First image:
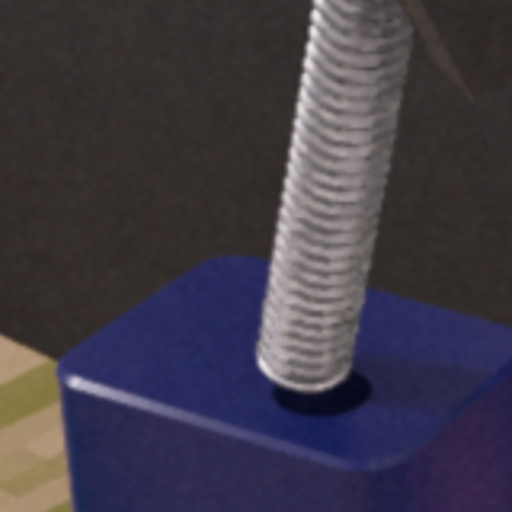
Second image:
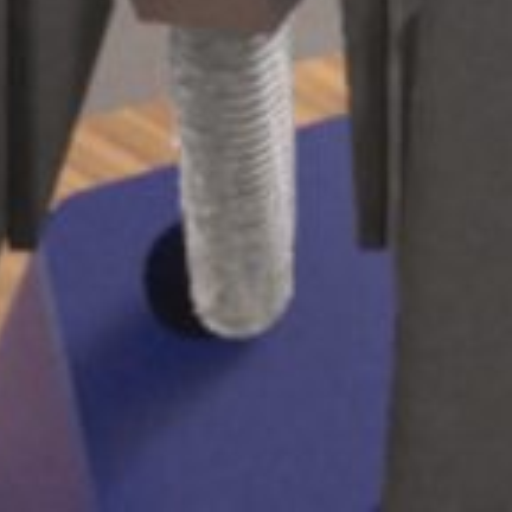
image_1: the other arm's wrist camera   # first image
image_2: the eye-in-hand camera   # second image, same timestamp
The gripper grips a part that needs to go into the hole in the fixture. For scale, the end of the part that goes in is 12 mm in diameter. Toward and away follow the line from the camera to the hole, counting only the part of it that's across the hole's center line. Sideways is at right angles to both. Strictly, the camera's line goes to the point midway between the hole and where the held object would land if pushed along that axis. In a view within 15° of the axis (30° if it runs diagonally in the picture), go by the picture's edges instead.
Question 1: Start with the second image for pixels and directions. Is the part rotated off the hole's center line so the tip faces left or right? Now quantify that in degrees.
right, 14 degrees
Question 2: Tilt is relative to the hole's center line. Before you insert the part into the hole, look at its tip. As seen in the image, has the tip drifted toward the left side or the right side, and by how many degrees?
The right side, 14 degrees
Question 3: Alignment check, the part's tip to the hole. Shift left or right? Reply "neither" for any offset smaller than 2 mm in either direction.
left
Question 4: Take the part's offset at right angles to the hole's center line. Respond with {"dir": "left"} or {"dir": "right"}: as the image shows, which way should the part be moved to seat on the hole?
{"dir": "left"}
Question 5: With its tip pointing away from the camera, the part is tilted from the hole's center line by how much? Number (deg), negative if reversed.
10
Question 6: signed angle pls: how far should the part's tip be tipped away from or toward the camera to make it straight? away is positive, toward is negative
-10°
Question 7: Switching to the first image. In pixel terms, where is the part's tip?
[303, 361]
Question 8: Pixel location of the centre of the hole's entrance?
[322, 391]
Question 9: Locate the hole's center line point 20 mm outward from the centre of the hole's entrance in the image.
[315, 250]
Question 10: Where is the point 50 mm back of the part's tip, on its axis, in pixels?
[359, 48]
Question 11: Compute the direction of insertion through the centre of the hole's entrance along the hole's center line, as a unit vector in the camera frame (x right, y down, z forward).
[-0.03, 0.87, 0.50]
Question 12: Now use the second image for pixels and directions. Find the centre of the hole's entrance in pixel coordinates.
[195, 277]
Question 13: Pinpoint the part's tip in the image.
[242, 281]
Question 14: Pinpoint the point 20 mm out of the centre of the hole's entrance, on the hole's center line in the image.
[243, 193]
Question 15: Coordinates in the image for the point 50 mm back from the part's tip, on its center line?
[230, 38]
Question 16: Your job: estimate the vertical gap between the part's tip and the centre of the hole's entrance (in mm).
2 mm
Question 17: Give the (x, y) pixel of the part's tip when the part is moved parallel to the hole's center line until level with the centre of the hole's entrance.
[238, 288]
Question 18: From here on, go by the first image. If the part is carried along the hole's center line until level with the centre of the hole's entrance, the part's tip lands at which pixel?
[303, 373]
